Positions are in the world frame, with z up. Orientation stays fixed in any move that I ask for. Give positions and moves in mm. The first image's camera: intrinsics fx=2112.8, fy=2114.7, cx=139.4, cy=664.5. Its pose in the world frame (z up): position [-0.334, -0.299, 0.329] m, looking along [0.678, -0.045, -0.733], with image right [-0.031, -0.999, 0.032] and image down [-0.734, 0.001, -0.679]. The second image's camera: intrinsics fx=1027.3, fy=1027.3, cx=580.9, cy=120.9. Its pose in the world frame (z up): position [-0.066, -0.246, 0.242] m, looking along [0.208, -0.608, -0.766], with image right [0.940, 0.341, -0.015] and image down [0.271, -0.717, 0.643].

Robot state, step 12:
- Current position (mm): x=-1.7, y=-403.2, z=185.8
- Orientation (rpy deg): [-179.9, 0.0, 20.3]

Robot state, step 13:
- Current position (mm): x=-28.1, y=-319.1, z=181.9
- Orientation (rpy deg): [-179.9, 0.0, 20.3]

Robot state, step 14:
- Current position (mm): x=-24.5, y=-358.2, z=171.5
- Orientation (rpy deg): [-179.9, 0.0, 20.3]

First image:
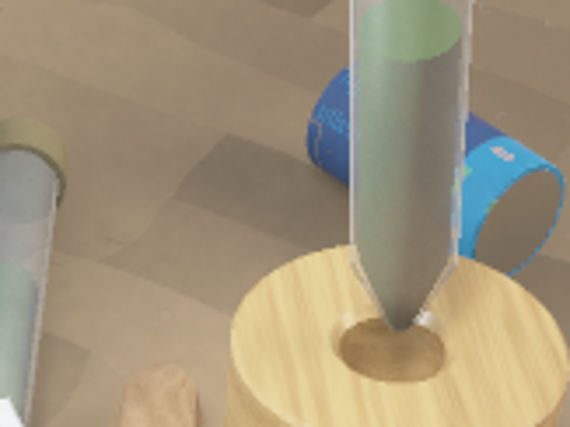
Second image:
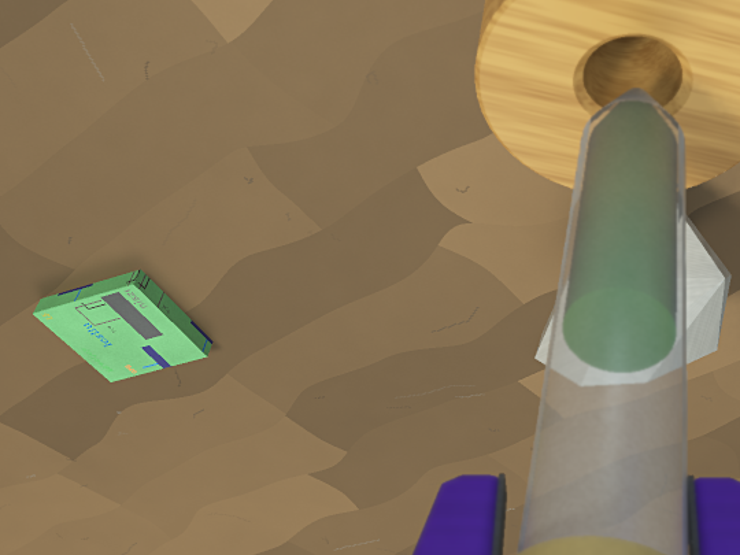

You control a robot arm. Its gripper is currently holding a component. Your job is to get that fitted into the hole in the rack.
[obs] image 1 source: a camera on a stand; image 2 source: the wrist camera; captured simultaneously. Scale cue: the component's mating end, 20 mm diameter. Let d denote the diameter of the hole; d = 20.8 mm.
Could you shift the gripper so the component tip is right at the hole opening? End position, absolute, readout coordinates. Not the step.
x=-25.7, y=-357.0, z=168.3
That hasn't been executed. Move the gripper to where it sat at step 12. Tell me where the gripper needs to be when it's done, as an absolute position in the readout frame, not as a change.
x=-1.7, y=-403.2, z=185.8
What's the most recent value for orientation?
[-179.9, 0.0, 20.3]
